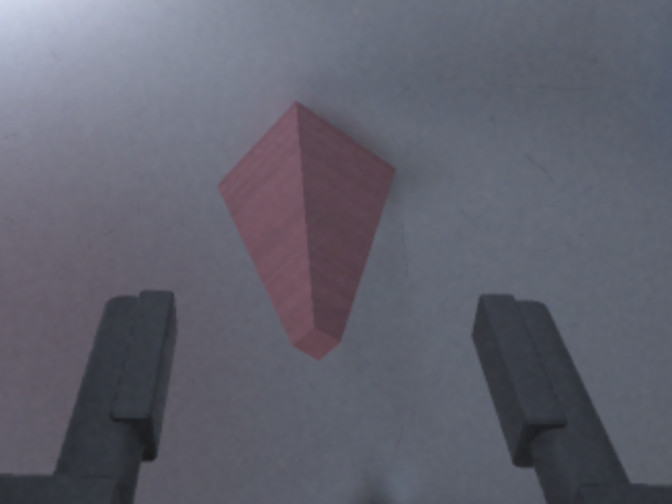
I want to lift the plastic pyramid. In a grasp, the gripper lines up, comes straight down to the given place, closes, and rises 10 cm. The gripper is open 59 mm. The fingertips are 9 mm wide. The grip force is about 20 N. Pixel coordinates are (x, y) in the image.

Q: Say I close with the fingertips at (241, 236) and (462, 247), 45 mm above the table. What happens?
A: It slips out as the fingers close.
